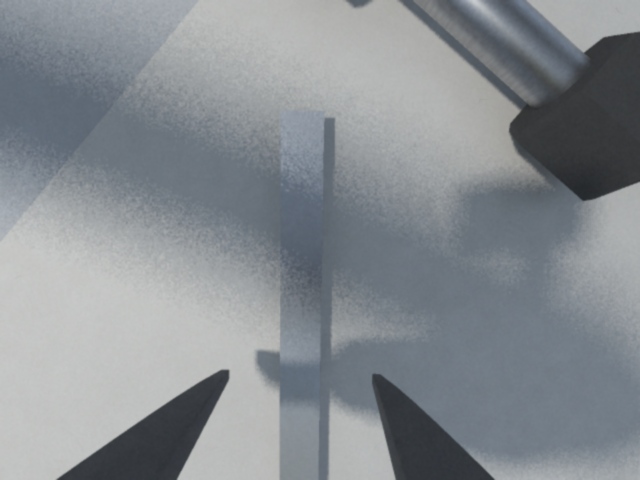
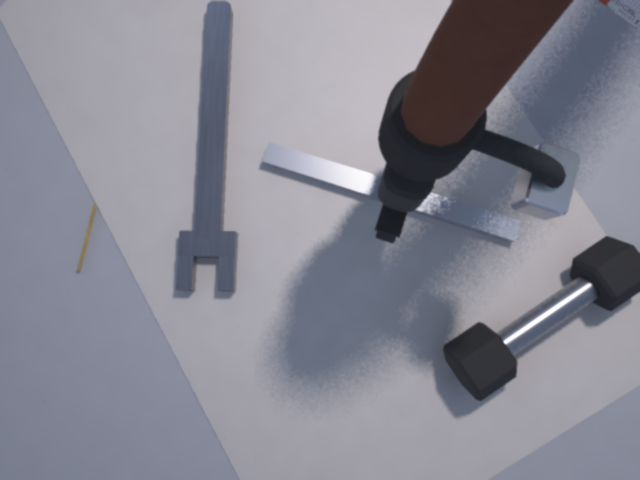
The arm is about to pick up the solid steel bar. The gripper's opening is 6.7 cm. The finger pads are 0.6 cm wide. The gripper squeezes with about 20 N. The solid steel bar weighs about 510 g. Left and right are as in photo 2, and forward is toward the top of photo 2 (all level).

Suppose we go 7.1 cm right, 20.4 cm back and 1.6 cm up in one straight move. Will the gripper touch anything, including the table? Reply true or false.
true
